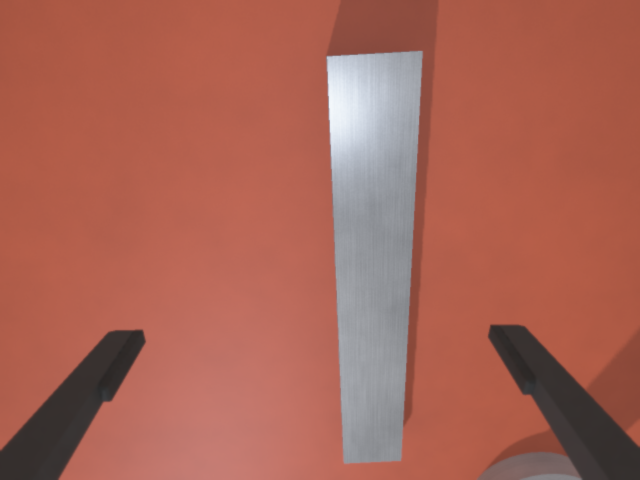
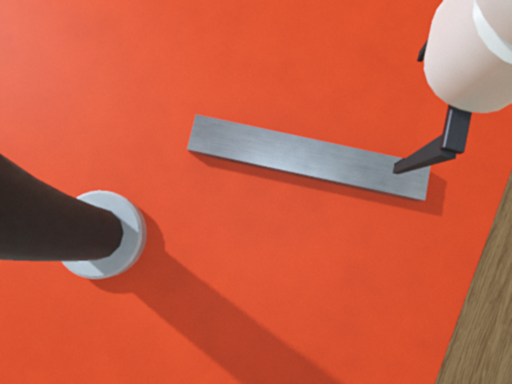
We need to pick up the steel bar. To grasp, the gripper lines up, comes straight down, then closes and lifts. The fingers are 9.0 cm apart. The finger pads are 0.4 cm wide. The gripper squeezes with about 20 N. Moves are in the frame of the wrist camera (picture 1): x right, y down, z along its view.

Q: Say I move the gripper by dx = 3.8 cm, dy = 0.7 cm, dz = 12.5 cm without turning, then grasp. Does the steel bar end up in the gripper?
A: Yes

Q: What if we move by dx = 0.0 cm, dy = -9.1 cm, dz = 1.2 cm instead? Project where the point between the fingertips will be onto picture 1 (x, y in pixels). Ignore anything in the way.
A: (317, 12)

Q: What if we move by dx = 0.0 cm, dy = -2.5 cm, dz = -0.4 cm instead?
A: (317, 237)
